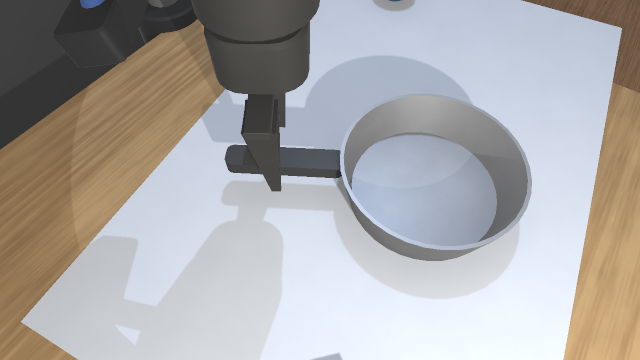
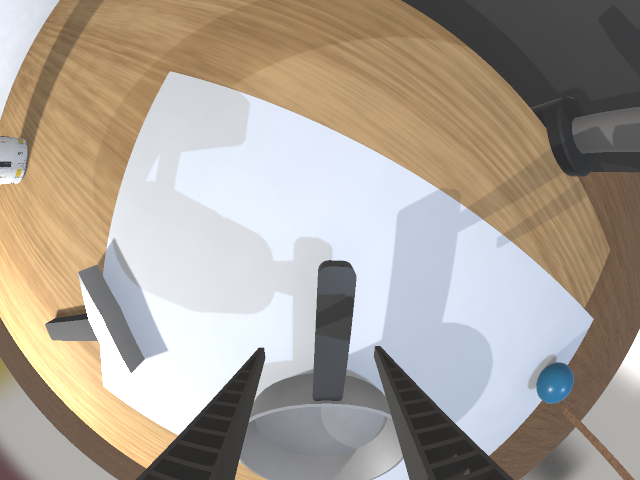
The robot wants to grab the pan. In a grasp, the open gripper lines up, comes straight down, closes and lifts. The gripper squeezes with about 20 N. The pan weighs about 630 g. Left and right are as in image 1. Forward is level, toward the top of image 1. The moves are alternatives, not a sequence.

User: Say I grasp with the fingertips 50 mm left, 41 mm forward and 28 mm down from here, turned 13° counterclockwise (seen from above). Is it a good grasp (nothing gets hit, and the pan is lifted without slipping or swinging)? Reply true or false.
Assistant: false

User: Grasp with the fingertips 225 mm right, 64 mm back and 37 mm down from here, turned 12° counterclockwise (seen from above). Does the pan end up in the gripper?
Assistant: No.

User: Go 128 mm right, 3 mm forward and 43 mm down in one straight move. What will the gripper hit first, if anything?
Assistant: The pan

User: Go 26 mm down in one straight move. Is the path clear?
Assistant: Yes

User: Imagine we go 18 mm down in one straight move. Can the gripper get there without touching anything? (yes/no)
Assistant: yes
